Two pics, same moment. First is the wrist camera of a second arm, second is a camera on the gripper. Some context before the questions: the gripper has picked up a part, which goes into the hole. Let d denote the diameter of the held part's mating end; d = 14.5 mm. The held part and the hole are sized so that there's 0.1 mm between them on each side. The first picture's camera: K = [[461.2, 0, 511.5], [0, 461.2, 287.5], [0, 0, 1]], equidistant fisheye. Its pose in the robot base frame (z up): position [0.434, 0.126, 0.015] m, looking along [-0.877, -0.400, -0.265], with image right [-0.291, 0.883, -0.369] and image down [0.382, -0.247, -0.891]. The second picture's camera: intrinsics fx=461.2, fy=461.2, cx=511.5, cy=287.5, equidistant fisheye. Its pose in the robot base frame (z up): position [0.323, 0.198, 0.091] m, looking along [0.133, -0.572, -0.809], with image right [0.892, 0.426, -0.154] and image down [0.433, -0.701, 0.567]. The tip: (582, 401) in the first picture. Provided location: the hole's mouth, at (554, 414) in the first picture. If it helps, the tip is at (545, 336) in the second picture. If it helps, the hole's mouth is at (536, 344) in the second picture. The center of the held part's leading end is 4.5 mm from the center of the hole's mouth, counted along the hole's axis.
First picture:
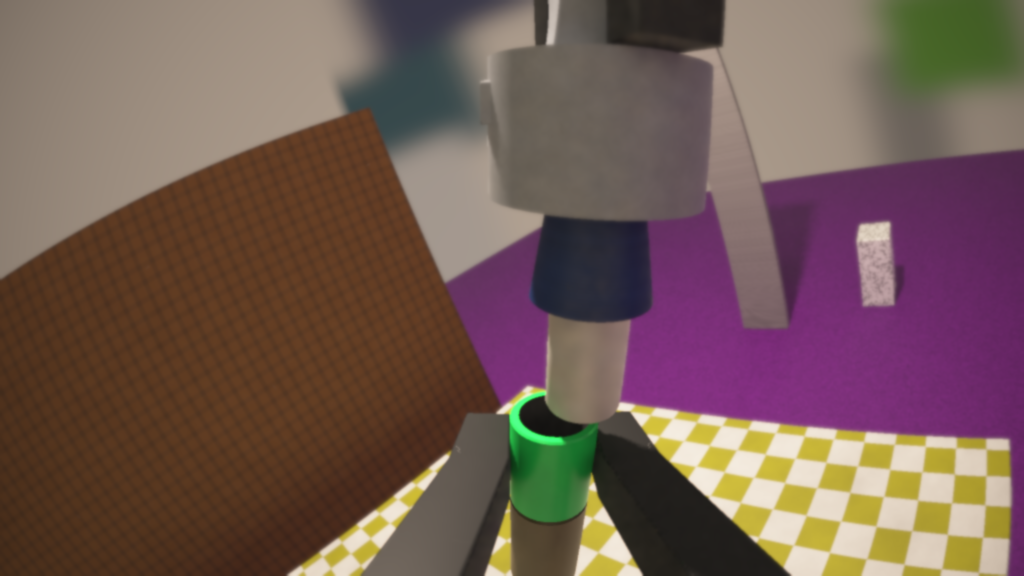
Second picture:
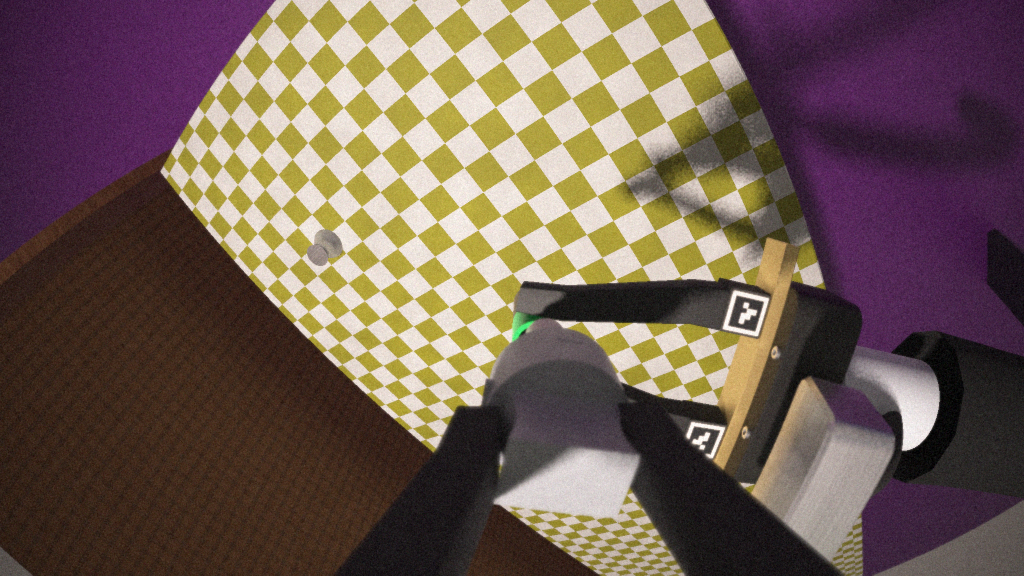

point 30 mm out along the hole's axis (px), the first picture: (561, 273)
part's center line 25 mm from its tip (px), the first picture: (592, 280)
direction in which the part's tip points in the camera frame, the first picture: [0.00, 0.93, 0.36]
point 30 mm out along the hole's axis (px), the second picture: (539, 379)
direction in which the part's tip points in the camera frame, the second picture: [0.01, -0.25, 0.97]
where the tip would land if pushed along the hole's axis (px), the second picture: (544, 332)
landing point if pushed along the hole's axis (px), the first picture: (580, 420)
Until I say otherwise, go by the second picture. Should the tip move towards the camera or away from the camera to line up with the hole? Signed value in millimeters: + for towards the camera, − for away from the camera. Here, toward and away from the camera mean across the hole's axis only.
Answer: -4
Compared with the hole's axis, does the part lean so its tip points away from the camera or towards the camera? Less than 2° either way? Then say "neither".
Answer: neither
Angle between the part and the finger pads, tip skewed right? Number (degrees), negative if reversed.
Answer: 0
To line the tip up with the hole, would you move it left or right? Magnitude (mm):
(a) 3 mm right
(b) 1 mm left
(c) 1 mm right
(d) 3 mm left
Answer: d
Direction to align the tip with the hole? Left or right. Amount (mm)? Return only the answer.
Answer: 3 mm left
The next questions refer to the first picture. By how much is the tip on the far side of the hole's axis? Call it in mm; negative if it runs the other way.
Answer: -1
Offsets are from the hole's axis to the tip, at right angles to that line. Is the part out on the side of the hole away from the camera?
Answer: No
